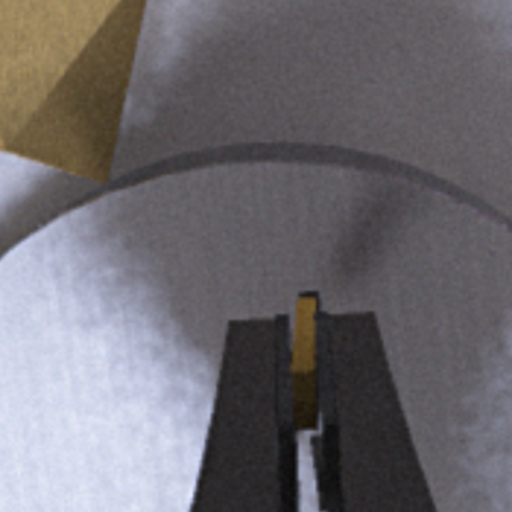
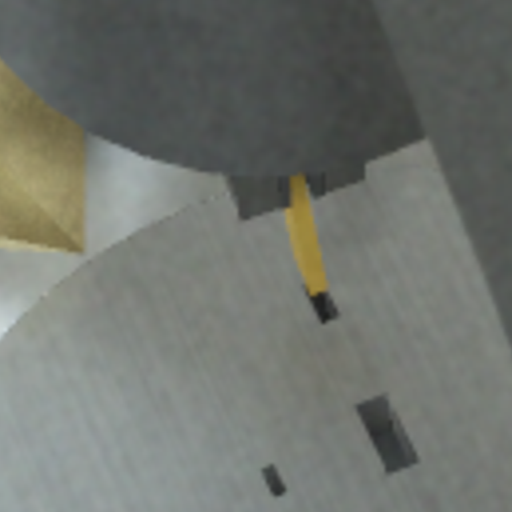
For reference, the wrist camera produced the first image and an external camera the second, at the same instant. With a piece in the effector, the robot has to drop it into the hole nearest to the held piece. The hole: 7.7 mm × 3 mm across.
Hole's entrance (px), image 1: (311, 315)
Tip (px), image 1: (307, 322)
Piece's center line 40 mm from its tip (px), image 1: (305, 394)
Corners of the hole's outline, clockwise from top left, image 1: (298, 292), (318, 290), (324, 338), (304, 341)
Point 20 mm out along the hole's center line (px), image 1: (310, 346)
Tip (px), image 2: (311, 272)
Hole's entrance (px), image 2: (321, 301)
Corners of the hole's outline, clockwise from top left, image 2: (302, 285), (321, 277), (340, 316), (321, 324)
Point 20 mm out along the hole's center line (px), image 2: (304, 223)
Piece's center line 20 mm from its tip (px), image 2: (293, 194)
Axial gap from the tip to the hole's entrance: 7 mm
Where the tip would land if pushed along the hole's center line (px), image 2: (317, 299)
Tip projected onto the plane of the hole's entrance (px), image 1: (308, 312)
